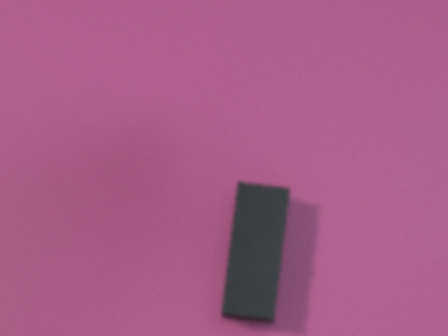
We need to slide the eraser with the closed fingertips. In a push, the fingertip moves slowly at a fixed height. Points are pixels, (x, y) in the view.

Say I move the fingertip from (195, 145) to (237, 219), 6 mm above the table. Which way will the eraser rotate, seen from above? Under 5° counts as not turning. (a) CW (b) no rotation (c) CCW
a
